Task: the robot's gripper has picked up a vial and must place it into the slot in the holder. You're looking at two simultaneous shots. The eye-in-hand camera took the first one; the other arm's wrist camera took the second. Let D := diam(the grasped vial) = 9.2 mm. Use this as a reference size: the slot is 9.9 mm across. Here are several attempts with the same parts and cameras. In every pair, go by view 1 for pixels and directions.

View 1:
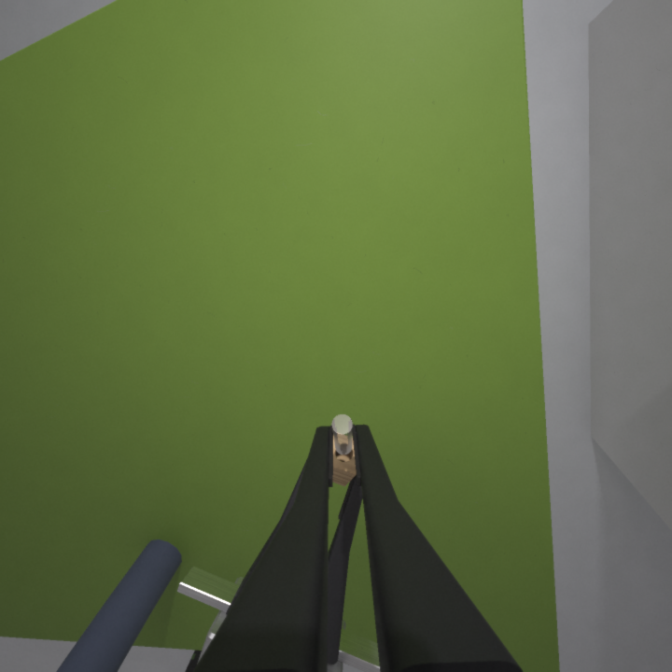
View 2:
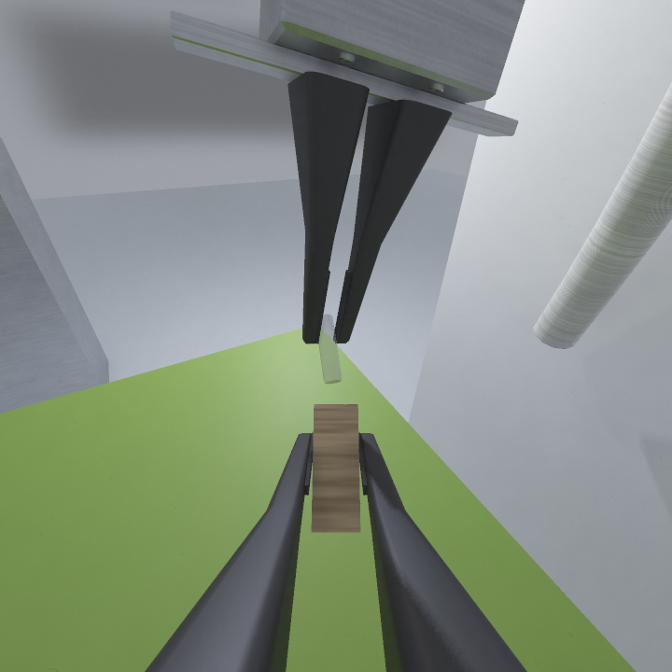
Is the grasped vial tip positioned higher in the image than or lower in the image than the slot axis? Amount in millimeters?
higher, 0.7 mm

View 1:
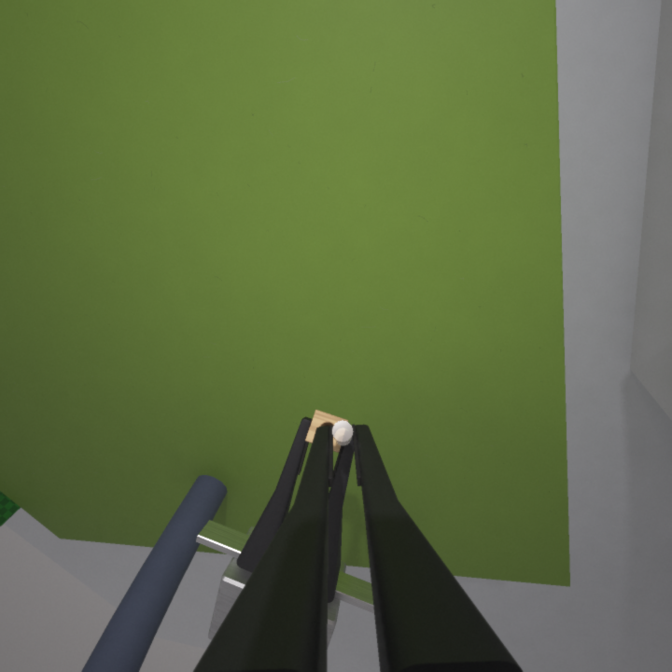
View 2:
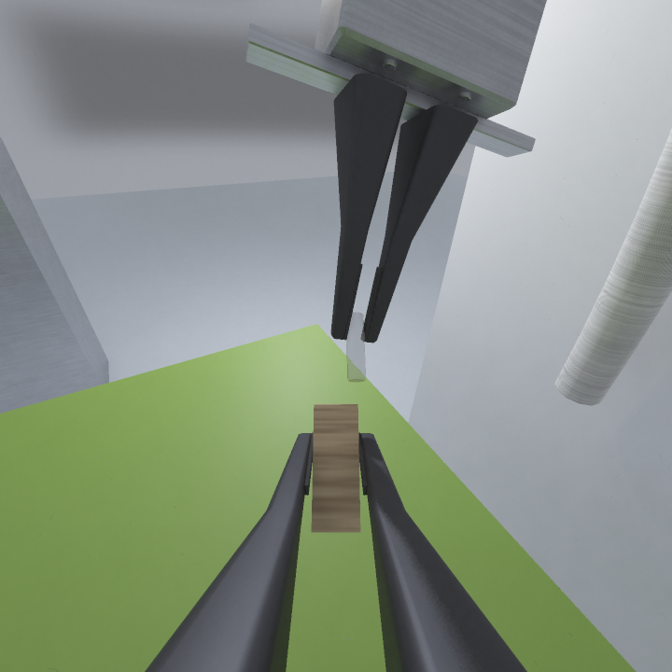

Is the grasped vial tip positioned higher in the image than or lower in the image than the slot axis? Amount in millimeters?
lower, 4.1 mm

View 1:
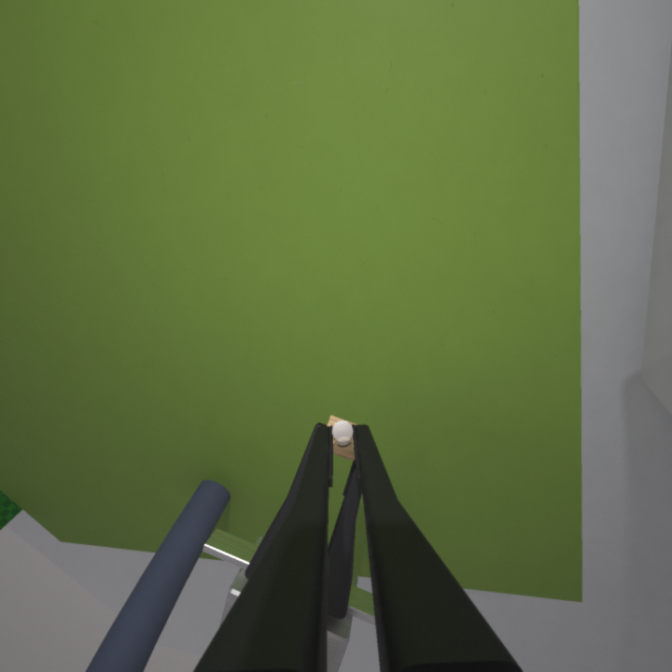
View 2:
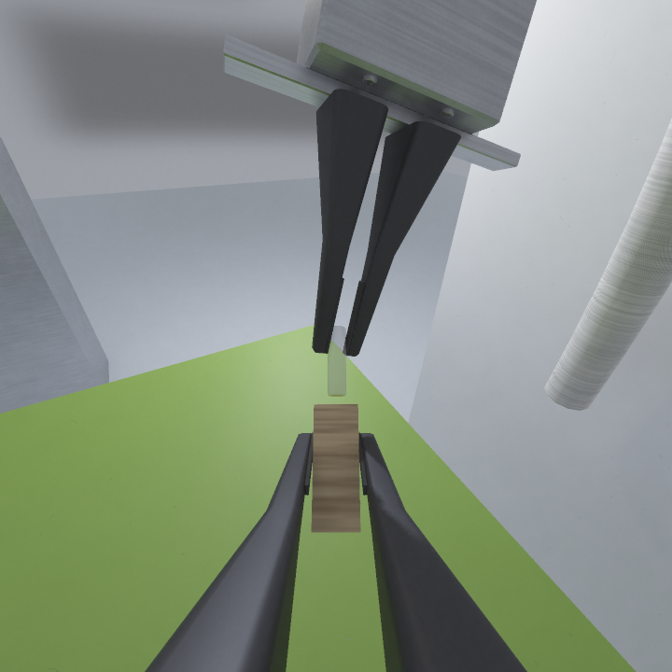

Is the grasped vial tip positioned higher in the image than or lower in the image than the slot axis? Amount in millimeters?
0.0 mm

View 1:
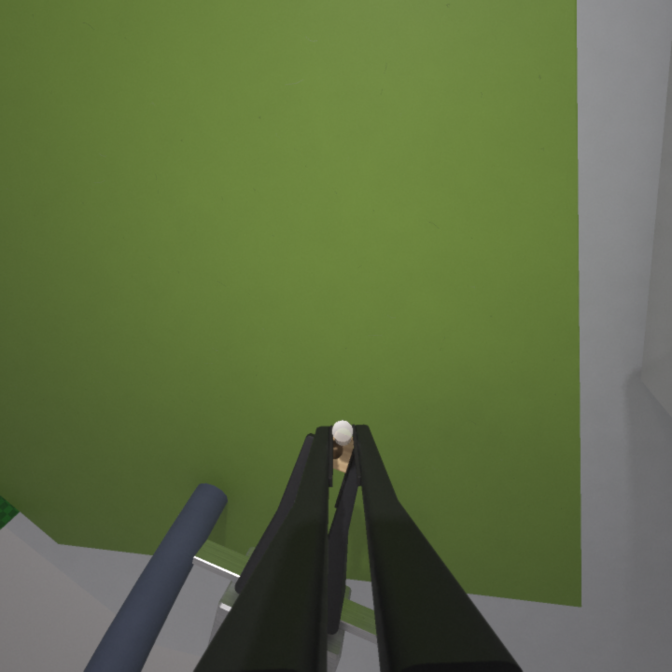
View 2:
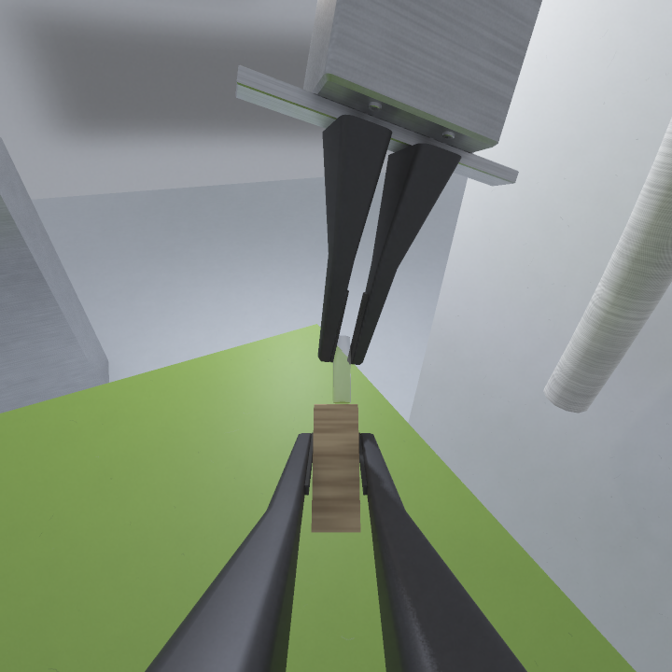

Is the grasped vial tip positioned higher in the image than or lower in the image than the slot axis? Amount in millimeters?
higher, 6.4 mm
